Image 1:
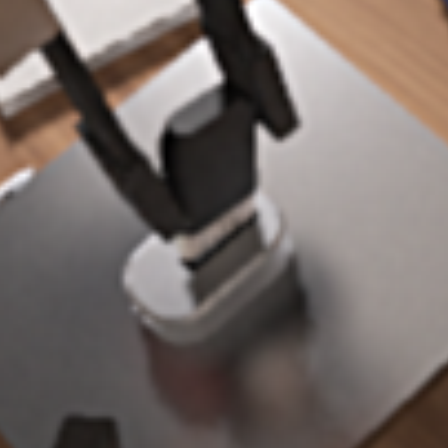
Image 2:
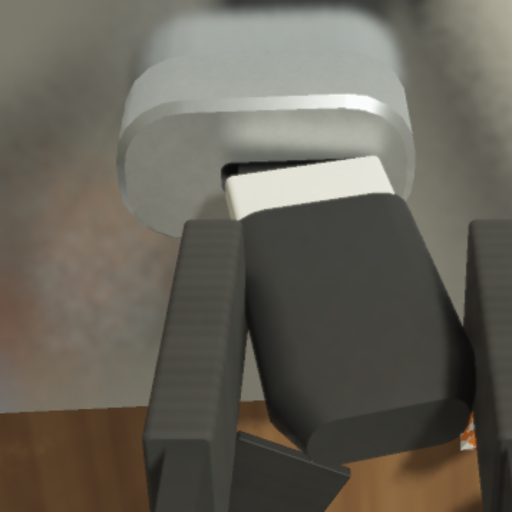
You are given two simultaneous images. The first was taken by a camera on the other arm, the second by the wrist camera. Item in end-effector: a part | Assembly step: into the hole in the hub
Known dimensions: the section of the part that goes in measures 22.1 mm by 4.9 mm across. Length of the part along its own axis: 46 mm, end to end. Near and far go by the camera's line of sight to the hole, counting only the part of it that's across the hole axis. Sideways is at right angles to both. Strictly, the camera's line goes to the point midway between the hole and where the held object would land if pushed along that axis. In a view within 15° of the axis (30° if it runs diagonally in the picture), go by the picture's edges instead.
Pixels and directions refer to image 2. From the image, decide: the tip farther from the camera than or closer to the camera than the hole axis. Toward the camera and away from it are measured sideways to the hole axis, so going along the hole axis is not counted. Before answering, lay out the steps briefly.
Image 2: tip at (303, 179), hole at (301, 175)
Image 1: tip at (216, 230), hole at (219, 237)
Let g be the gap along the axis, d the offset away from image 2's camera, and s the offset to the right in image 2
s ≈ 0.3 mm
In image 2 it looks 0.5 mm out along the axis: 0.6 g + 0.8 d = 0.5
In image 1 it looks 1.9 mm out along the axis: 0.49 g - 0.82 d + 0.31 s = 1.9
Solving: g = 2.1 mm, d = -0.9 mm
=> Closer
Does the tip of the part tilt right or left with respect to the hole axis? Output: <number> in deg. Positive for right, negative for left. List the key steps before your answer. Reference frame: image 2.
Tip at (303, 179)
30 mm back along its center line: (354, 327)
If it were straight, that would be at (309, 332)
The difference has a component of 44.5 px right
At about 8.41 px/mm, that's 44.5 / 8.41 = 5.3 mm
Its tail end leans asin(5.3 / 30) = 10° that way, so its tip points left
=> -10
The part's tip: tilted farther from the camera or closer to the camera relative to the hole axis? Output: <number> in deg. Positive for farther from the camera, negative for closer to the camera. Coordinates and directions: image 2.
0
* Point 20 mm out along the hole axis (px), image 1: (203, 197)
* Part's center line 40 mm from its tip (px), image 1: (206, 125)
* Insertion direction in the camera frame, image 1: [0.05, 0.50, 0.87]
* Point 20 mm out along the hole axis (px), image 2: (304, 270)
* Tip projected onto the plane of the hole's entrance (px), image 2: (303, 170)
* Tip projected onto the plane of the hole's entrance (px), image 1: (218, 234)
